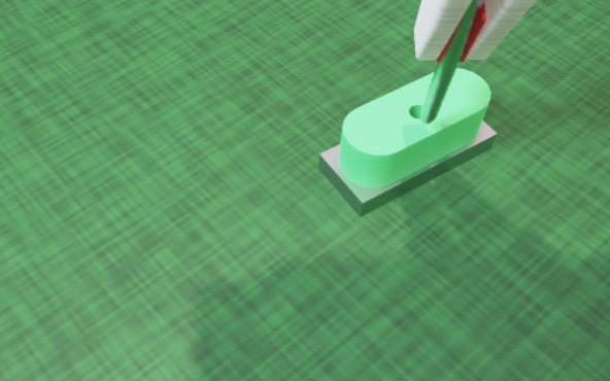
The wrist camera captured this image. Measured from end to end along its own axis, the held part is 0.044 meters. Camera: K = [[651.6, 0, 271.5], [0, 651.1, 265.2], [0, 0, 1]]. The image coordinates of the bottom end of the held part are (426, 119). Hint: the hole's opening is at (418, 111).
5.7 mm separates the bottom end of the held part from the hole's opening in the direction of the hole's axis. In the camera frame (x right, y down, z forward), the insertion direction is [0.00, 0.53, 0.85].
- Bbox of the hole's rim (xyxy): [408, 104, 428, 119]
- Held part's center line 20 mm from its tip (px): (447, 66)
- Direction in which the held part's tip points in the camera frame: [-0.01, 0.39, 0.92]
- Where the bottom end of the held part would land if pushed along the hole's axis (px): (422, 134)

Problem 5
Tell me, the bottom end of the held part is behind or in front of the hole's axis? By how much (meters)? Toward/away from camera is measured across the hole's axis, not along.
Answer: 0.008 m in front

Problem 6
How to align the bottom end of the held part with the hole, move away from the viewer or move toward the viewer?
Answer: Away

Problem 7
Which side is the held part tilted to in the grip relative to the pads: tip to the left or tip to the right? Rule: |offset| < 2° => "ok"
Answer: ok

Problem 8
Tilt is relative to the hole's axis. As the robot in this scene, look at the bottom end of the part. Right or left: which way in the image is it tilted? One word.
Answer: left

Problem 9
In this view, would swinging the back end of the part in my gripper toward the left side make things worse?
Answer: No

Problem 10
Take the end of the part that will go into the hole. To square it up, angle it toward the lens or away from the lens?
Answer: Toward the lens
